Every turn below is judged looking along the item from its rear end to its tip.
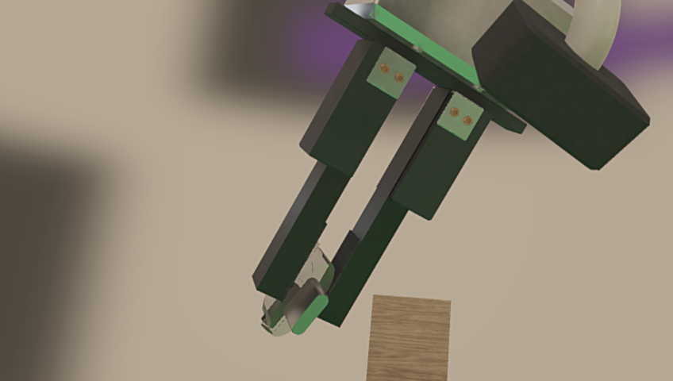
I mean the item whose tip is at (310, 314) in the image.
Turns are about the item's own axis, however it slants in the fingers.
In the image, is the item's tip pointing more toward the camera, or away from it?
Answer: Toward
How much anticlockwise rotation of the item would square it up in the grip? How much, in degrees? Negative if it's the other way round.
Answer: -11
